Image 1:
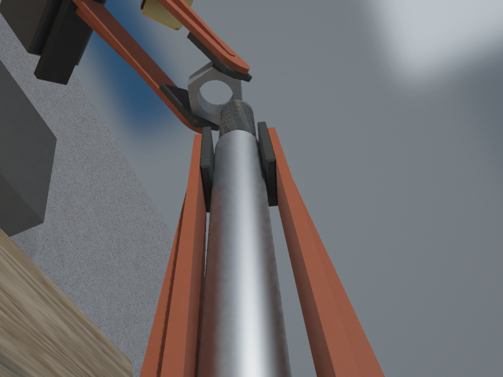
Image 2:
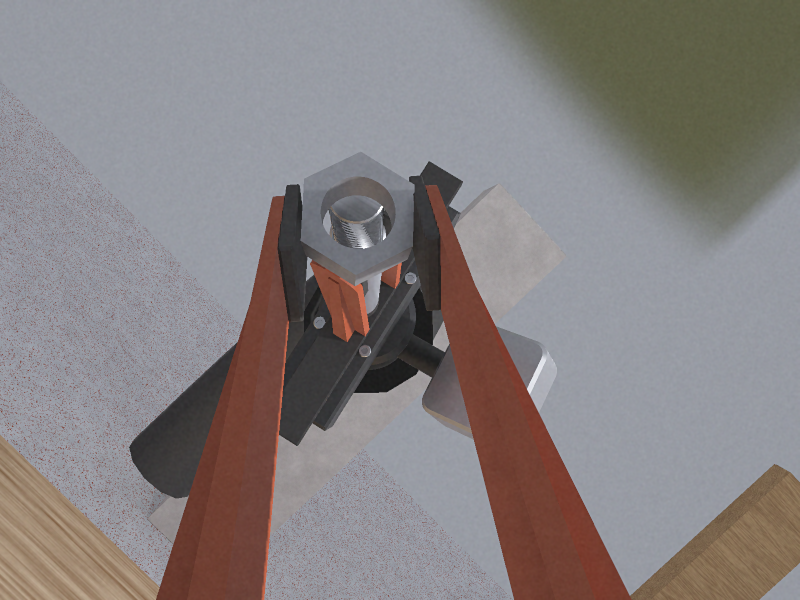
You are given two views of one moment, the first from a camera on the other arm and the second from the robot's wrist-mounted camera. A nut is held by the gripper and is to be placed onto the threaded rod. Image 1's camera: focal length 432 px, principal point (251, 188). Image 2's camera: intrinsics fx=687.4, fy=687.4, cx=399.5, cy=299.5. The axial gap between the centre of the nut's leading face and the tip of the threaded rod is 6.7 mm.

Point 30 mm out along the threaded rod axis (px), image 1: (236, 89)
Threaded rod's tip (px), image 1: (236, 115)
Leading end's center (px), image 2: (357, 228)
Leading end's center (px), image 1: (215, 97)
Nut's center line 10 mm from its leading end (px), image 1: (216, 88)
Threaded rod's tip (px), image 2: (356, 195)
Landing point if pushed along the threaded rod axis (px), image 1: (215, 103)
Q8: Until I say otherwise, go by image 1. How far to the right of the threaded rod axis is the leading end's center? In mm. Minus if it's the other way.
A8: -7.8
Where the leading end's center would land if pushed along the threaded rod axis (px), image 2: (357, 237)
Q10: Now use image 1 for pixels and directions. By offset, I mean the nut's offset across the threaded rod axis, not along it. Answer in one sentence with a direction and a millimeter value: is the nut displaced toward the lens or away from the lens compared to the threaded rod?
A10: It is displaced 3.9 mm toward the lens.
